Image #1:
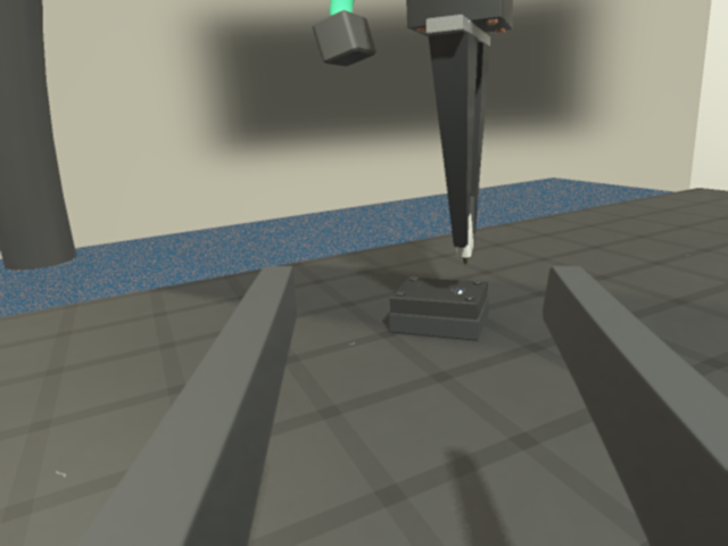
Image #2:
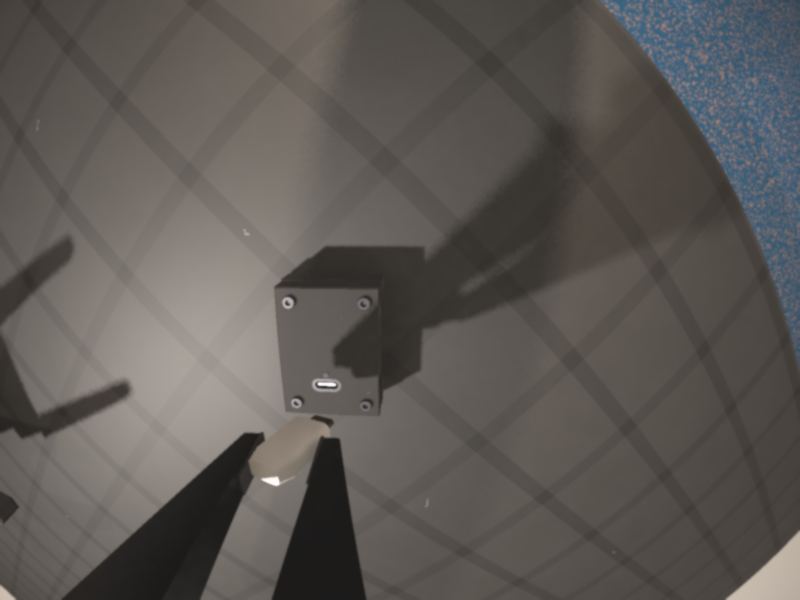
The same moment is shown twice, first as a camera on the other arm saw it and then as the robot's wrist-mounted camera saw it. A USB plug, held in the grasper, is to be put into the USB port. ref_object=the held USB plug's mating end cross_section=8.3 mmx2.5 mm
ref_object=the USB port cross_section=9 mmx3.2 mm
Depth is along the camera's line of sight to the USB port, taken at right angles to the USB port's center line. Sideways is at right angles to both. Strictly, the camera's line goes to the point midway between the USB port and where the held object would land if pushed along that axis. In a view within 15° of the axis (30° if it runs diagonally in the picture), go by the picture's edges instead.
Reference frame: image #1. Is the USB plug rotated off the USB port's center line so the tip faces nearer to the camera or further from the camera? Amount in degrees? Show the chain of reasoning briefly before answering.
If it were straight, the USB plug would be seen about 73° from end-on
It's seen about 52° from end-on
Its rear end leans 73 - 52 = 21° nearer to the camera, so its tip points further from the camera
Answer: further, 21°

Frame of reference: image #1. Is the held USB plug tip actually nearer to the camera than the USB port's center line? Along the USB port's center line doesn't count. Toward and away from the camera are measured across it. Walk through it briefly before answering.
Image #1: tip at (466, 260), USB port at (459, 291)
Image #2: tip at (324, 419), USB port at (326, 385)
Let g be the gap along the axis, d the offset away from image #1's camera, and s the offset to the right in image #1
s ≈ 4.0 mm
In image #1 it looks 18.1 mm out along the axis: 0.94 g + 0.34 d = 18.1
In image #2 it looks 3.2 mm across the axis (right is positive): 0.84 d + 0.54 s = 3.2
Solving: g = 18.8 mm, d = 1.2 mm
Answer: no

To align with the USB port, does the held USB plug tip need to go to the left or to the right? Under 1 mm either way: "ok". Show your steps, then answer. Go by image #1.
Tip at (466, 260), USB port at (459, 291)
Gap along the axis ≈ 18.8 mm
Pushed straight in, it lands at (466, 290)
Its miss has a component of 6.8 px to the right
Scale that way ≈ 1.7 px/mm
Offset = 6.8 / 1.7 = 4.0 mm
Answer: left
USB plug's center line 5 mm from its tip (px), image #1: (465, 253)
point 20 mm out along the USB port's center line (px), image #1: (459, 258)
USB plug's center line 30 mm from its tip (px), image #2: (270, 466)
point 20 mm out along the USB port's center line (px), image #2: (316, 411)
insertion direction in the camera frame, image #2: [0.00, -0.26, 0.97]
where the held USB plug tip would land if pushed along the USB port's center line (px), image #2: (332, 393)

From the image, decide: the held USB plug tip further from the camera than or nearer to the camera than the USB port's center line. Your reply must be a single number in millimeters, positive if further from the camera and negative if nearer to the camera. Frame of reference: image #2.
2.8

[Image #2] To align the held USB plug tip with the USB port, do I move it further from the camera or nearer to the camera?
nearer
